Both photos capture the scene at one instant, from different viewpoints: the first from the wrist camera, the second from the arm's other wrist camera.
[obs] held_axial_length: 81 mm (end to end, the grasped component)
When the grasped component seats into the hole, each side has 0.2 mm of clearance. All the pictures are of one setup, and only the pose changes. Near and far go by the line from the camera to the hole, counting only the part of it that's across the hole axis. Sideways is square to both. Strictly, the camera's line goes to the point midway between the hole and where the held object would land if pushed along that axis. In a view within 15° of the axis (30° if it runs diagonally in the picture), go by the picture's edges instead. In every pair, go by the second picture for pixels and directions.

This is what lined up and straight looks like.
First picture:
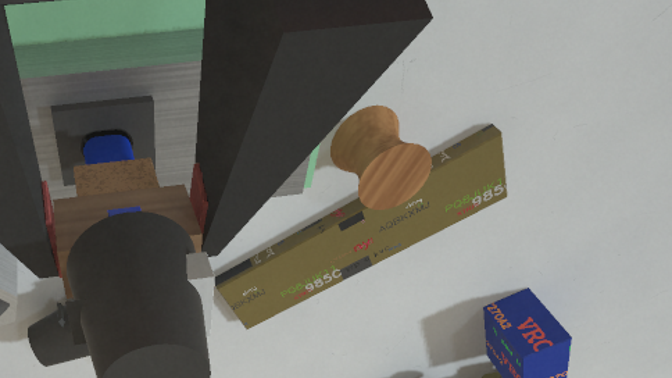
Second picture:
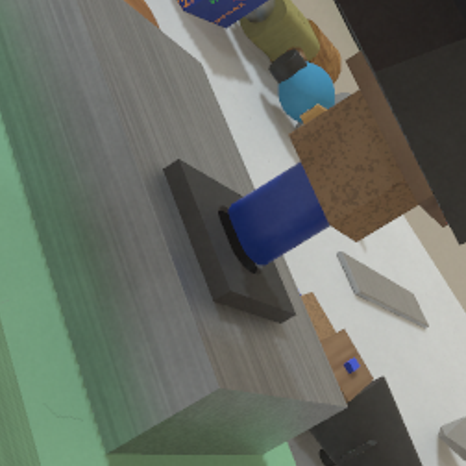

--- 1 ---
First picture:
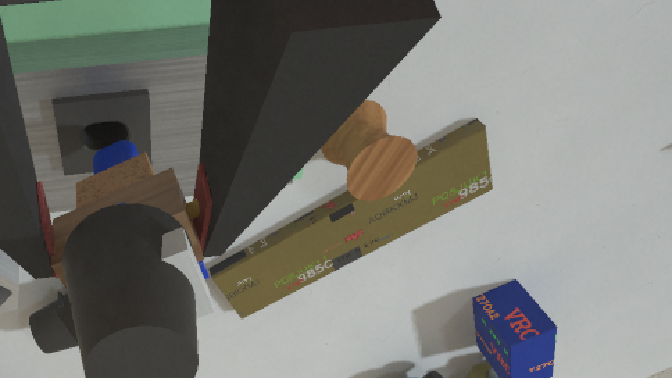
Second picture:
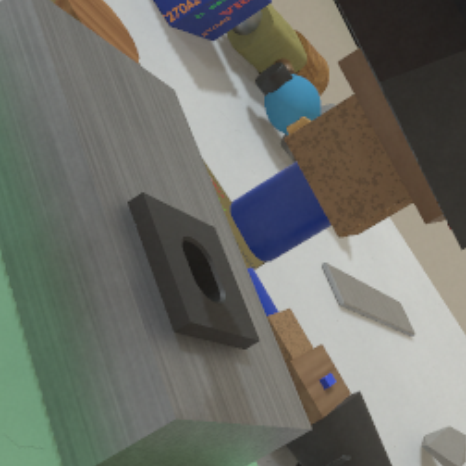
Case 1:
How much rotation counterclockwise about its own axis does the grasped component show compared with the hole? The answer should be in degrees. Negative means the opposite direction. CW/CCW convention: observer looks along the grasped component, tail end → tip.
20
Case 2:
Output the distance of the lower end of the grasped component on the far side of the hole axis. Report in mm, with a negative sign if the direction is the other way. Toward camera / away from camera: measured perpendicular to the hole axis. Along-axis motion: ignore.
1.1
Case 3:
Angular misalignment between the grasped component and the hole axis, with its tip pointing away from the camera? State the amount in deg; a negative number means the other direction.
5
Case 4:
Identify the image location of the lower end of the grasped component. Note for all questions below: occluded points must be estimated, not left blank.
(250, 232)

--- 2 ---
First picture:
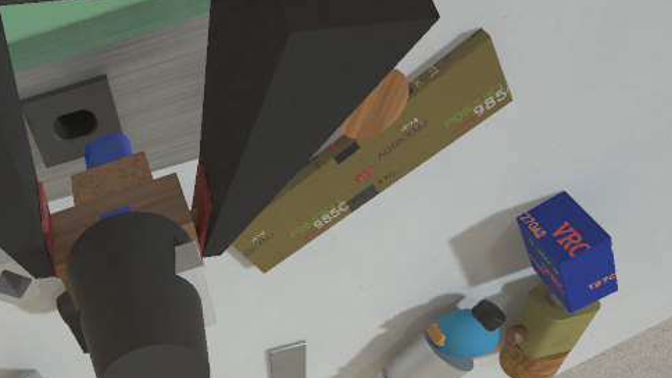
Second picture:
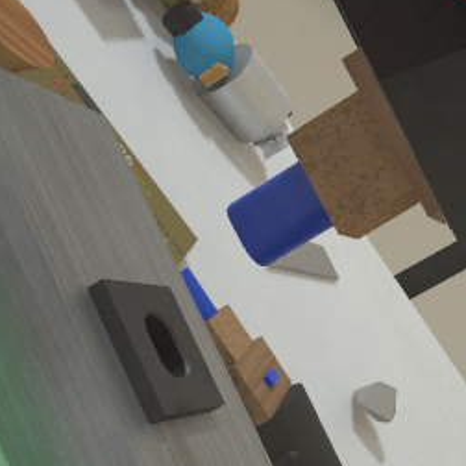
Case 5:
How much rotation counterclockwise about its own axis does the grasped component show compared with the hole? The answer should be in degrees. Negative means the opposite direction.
2
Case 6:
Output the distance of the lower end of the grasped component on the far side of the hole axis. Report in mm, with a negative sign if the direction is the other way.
-1.9
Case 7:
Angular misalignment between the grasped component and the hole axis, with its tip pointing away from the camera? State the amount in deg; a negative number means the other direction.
2
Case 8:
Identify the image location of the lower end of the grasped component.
(246, 236)

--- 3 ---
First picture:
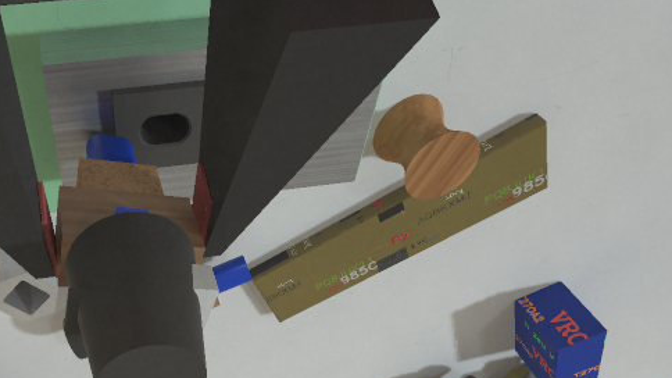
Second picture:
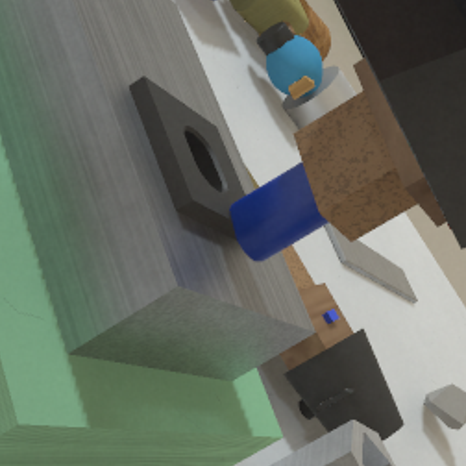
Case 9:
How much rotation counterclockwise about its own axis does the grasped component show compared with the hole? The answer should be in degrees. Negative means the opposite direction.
-13
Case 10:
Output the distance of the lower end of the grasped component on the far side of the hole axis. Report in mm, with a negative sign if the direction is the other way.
-6.1
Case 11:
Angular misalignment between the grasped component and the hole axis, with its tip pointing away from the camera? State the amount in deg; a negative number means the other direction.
1
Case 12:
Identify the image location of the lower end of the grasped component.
(245, 233)

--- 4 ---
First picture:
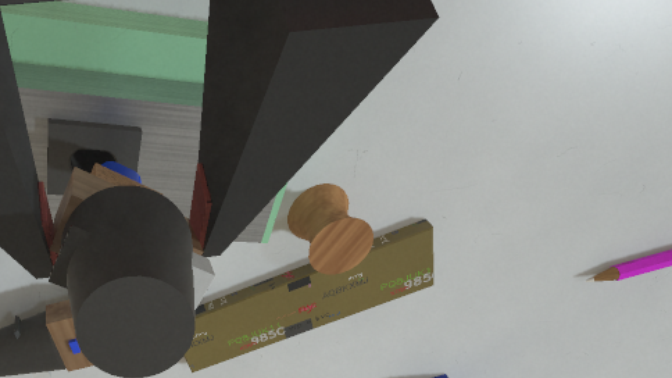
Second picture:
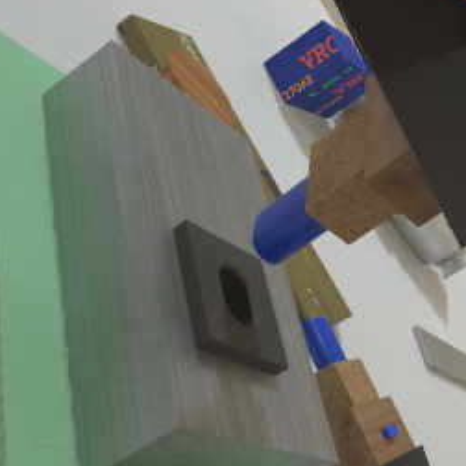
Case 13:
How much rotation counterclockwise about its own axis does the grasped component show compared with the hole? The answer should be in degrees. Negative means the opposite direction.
-19
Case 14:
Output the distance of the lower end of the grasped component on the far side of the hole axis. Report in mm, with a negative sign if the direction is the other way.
3.6
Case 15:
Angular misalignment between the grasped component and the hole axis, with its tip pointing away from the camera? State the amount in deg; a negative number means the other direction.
9
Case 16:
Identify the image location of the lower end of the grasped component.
(268, 239)

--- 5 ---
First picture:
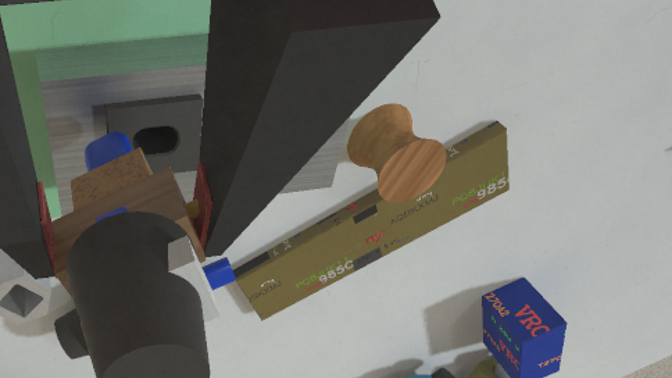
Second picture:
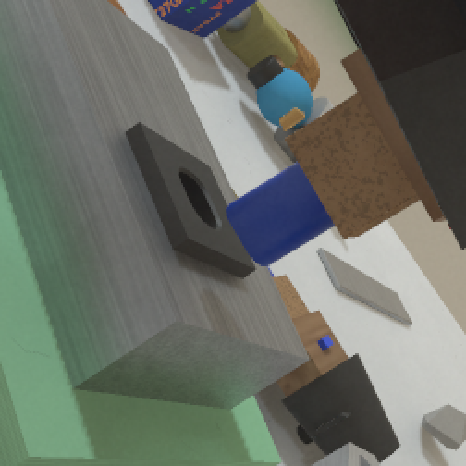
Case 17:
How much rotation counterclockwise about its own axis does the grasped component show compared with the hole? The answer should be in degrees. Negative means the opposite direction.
22
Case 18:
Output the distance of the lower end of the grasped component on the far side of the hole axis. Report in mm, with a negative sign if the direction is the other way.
-11.2
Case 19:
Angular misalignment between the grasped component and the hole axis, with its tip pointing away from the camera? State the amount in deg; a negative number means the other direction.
1
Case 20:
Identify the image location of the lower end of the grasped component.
(246, 236)
